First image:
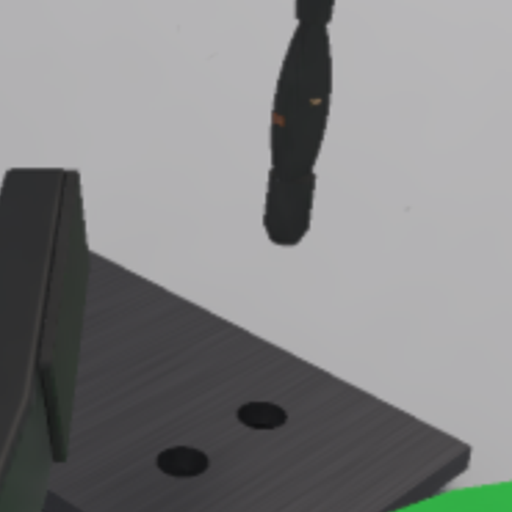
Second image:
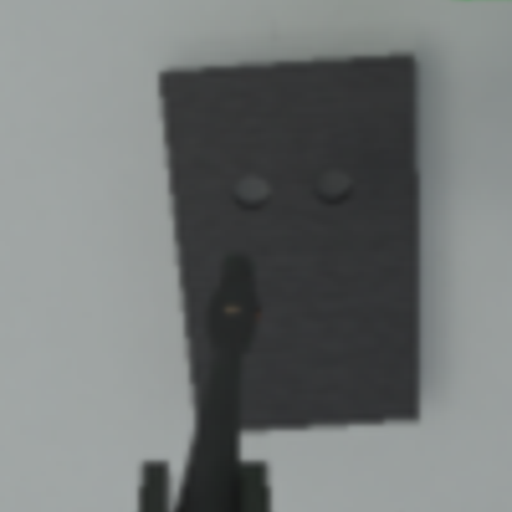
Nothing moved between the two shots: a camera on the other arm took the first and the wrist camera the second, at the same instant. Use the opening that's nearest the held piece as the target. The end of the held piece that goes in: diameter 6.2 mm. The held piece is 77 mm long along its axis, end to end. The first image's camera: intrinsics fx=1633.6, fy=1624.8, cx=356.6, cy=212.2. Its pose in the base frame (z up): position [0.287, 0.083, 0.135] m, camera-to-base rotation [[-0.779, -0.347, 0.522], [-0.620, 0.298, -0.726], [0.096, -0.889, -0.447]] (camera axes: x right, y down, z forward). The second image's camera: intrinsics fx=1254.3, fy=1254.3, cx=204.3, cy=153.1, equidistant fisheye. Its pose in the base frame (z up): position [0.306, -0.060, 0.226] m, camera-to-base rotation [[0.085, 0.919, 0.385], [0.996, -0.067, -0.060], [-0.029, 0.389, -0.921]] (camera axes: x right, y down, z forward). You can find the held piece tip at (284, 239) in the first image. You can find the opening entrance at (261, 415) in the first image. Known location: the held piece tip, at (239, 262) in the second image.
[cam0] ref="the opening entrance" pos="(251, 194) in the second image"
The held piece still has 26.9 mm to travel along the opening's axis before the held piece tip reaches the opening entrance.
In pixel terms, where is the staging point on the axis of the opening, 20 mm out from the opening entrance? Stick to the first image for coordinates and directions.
(272, 291)
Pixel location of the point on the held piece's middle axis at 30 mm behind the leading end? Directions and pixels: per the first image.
(311, 26)
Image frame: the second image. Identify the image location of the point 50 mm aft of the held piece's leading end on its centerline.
(217, 429)
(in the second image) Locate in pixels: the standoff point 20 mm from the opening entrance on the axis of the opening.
(251, 241)
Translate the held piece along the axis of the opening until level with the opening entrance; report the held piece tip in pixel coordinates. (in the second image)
(240, 197)
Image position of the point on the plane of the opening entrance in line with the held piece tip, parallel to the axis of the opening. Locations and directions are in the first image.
(269, 407)
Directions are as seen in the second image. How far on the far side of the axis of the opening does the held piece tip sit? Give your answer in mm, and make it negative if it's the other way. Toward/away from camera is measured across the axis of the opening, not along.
1
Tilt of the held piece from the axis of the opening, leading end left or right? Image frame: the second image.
right
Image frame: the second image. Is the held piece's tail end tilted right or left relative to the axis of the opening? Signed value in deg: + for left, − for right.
3.1
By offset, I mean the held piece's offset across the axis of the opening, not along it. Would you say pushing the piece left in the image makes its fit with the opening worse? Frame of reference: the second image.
Yes
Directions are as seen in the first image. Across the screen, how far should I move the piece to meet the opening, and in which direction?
1 mm to the left
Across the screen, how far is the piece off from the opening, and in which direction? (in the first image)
1 mm to the right
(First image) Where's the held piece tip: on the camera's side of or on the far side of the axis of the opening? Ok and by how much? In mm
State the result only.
far side, 2 mm
